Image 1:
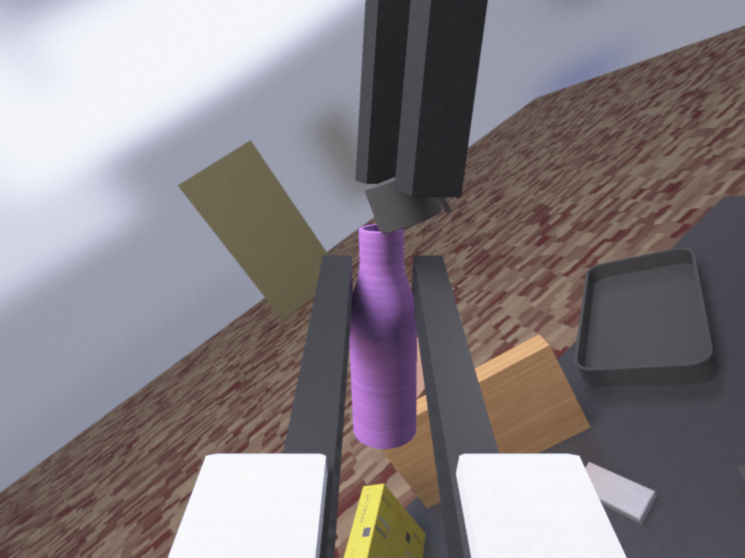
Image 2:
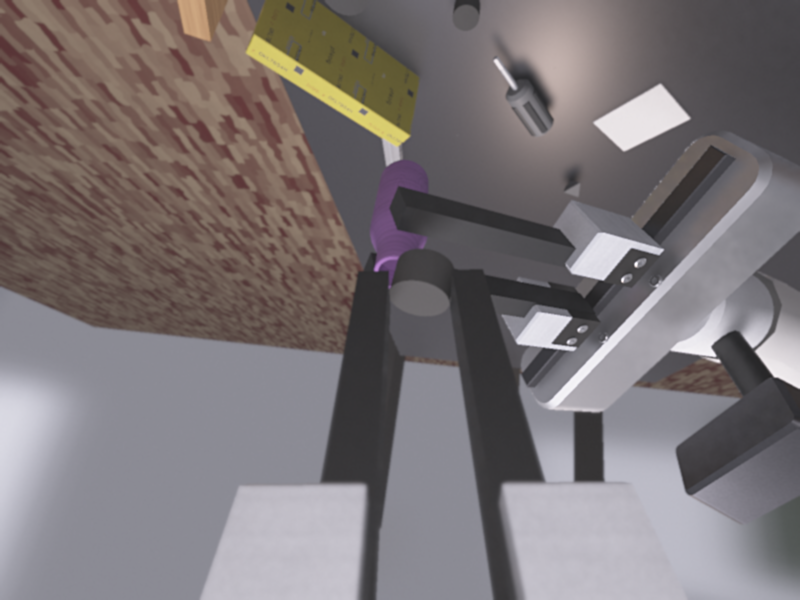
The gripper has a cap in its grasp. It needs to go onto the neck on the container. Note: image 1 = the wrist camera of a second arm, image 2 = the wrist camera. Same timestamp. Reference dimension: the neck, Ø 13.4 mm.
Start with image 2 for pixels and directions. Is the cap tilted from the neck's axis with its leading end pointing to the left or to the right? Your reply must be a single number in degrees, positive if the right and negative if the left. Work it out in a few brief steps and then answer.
Leading end at (425, 267)
10 mm back along its center line: (420, 292)
If it were straight, that would be at (425, 286)
The difference has a component of 4.6 px to the left
At about 3.33 px/mm, that's 4.6 / 3.33 = 1.4 mm
Its rear end leans asin(1.4 / 10) = 8° that way, so its leading end points to the right
So: 8

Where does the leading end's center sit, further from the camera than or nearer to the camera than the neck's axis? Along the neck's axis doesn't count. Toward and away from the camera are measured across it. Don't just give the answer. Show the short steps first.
Image 2: leading end at (425, 267), neck at (394, 273)
Image 1: leading end at (410, 221), neck at (381, 227)
Let g be the gap along the axis, d the offset away from image 2's camera, and s the offset to the right in image 2
s ≈ 9.9 mm
In image 2 it looks -3.0 mm out along the axis: 0.58 g + 0.81 d - 0.05 s = -3.0
In image 1 it looks 1.7 mm out along the axis: 0.98 g - 0.06 d - 0.17 s = 1.7
Solving: g = 3.1 mm, d = -5.3 mm
So: Nearer

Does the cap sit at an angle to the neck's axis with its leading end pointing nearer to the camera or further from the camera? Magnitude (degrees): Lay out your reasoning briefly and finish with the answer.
Leading end at (425, 267)
10 mm back along its center line: (420, 292)
If it were straight, that would be at (425, 286)
The difference has a component of 8.0 px further from the camera
At about 2.66 px/mm, that's 8.0 / 2.66 = 3.0 mm
Its rear end leans asin(3.0 / 10) = 17° that way, so its leading end points nearer to the camera
So: Nearer, 17°

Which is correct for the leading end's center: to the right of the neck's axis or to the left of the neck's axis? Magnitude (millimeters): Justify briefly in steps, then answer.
Leading end at (425, 267), neck at (394, 273)
Gap along the axis ≈ 3.1 mm
Pushed straight on, it lands at (425, 261)
Its miss has a component of 30.4 px to the right
Scale that way ≈ 3.08 px/mm
Offset = 30.4 / 3.08 = 9.9 mm
So: Right, 9.9 mm
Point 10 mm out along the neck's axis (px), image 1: (380, 194)
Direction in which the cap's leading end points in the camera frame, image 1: [0.36, 0.90, 0.25]
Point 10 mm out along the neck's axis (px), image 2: (392, 291)
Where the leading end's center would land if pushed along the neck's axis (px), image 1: (410, 232)
